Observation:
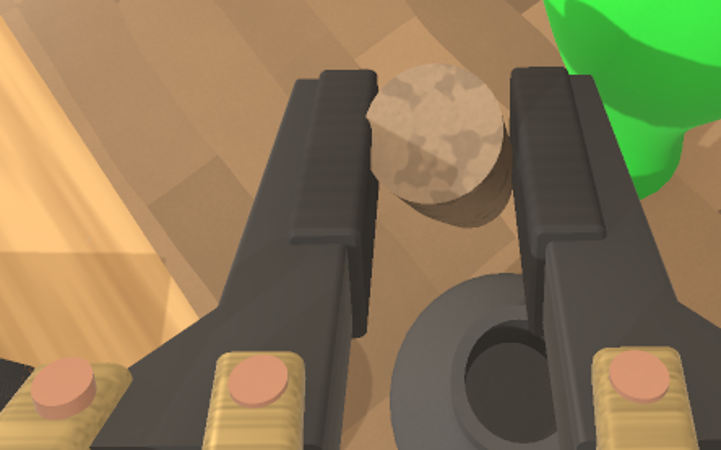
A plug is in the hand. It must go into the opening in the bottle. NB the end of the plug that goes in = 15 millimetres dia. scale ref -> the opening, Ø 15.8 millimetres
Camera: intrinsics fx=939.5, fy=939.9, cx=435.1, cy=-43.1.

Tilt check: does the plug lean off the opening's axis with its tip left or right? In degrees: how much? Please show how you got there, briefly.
Tip at (468, 182)
20 mm back along its center line: (441, 144)
If it were straight, that would be at (470, 135)
The difference has a component of 28.8 px left
At about 8.62 px/mm, that's 28.8 / 8.62 = 3.3 mm
Its back end leans asin(3.3 / 20) = 9° that way, so its tip points right
Final answer: right, 9 deg
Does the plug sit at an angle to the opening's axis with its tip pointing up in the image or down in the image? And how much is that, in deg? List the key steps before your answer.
Tip at (468, 182)
20 mm back along its center line: (441, 144)
If it were straight, that would be at (470, 135)
The difference has a component of 8.1 px down in the image
At about 8.35 px/mm, that's 8.1 / 8.35 = 1.0 mm
Its back end leans asin(1.0 / 20) = 3° that way, so its tip points up in the image
Final answer: up, 3 deg
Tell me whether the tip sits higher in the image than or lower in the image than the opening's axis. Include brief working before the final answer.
Tip at (468, 182), opening at (521, 379)
Gap along the axis ≈ 17.3 mm
Pushed straight in, it lands at (467, 214)
Its miss has a component of 165.3 px up in the image
Scale that way ≈ 7.24 px/mm
Offset = 165.3 / 7.24 = 22.8 mm
Final answer: higher
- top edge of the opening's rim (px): (518, 319)
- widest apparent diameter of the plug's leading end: 90 px
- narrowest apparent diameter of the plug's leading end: 86 px
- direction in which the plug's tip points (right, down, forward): [0.19, 0.43, 0.88]
